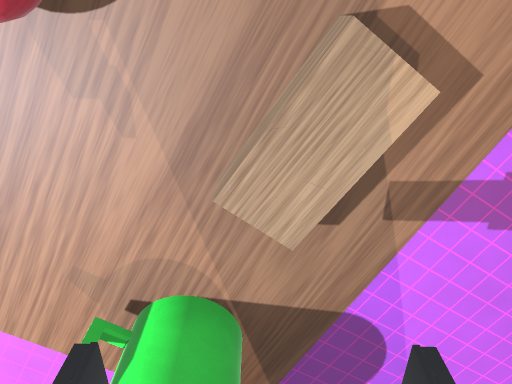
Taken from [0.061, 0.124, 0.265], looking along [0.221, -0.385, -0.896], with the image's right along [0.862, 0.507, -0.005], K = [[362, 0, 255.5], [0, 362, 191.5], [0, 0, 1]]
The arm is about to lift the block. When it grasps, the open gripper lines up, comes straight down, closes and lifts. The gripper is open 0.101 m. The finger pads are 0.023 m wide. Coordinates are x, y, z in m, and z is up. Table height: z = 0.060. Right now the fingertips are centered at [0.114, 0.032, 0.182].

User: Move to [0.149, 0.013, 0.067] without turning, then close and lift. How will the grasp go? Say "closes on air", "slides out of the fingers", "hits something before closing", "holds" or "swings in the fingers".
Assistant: closes on air

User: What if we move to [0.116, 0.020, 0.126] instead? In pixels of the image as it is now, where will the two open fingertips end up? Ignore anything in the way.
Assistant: [143, 282] and [350, 284]

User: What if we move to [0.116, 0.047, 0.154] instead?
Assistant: [150, 282] and [409, 284]

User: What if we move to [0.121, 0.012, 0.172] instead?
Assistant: [113, 380] and [374, 382]

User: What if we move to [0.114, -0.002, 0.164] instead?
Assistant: [92, 375] and [335, 377]

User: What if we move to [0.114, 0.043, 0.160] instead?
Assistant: [136, 298] and [403, 300]
